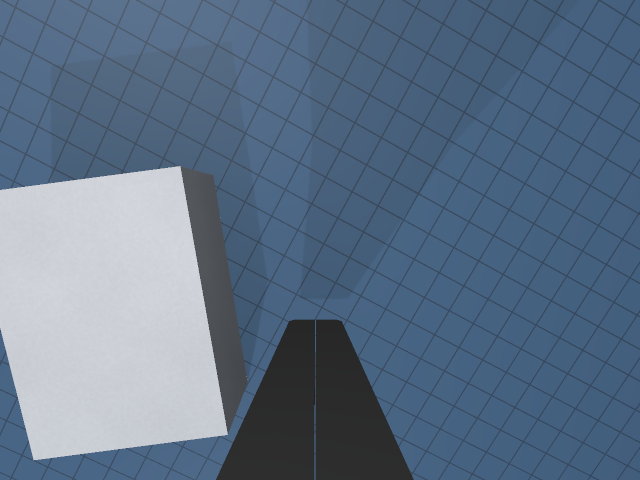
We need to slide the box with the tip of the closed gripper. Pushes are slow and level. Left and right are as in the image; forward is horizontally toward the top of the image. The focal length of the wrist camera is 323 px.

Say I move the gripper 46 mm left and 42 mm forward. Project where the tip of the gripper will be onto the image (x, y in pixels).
[133, 170]

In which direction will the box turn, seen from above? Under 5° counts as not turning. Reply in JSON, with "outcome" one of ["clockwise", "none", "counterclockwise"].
{"outcome": "counterclockwise"}
